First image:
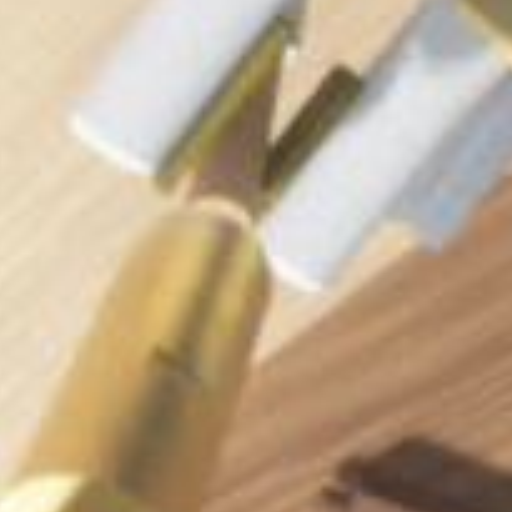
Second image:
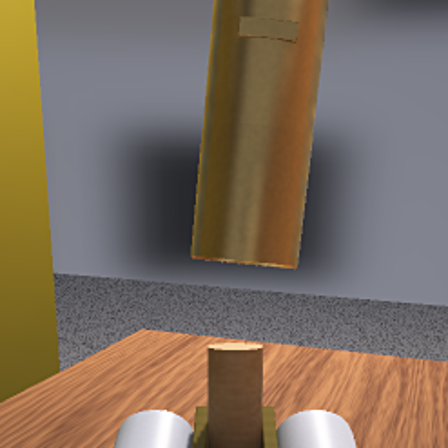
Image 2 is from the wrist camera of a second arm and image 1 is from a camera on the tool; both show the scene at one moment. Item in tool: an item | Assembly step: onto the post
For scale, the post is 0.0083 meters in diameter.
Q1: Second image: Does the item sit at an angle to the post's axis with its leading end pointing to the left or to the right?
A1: left
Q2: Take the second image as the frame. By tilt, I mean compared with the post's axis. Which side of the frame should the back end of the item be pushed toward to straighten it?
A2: Left
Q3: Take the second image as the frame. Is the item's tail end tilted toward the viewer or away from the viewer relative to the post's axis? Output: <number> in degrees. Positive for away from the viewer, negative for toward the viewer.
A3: 0.6
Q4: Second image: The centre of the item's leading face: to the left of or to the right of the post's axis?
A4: right
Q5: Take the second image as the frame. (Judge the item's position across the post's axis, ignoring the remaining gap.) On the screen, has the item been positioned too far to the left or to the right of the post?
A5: It has been positioned too far to the right.
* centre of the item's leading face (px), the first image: [198, 277]
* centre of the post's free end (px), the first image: [214, 232]
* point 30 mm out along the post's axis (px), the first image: [181, 392]
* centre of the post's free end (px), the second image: [235, 346]
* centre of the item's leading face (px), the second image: [243, 263]
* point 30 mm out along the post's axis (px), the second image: [236, 132]
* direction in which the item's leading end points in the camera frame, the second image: [-0.10, 0.98, 0.19]
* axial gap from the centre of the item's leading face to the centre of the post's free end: 12 mm
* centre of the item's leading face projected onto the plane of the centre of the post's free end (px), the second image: [243, 347]
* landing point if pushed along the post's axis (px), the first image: [211, 219]
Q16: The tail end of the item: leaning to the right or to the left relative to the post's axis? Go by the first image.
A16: left
